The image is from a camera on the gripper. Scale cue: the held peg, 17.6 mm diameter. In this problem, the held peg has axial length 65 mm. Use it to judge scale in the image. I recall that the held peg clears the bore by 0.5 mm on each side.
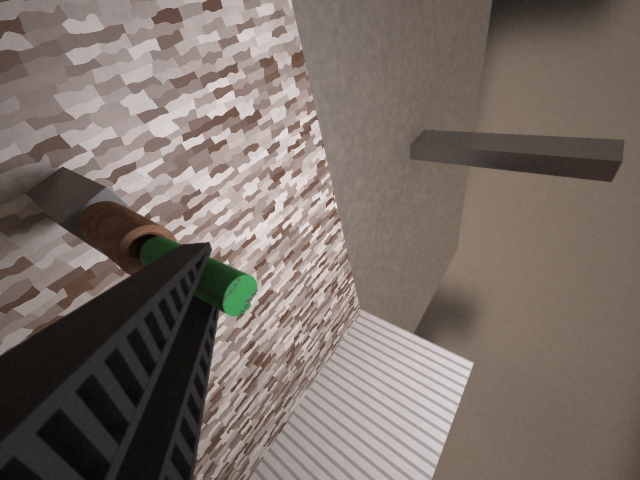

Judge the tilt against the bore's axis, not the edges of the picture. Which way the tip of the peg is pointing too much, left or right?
It points too much to the left.
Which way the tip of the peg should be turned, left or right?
It should be turned to the right.
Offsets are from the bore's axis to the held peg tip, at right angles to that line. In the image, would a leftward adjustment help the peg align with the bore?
Yes
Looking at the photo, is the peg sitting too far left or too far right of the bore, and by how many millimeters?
Too far right, 1.3 mm
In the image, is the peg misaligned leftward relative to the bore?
No
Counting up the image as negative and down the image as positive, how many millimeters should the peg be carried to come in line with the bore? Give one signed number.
+1.2 mm
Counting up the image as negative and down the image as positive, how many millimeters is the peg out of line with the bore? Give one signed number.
-1.2 mm
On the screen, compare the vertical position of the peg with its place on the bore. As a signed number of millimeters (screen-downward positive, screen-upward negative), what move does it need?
+1.2 mm
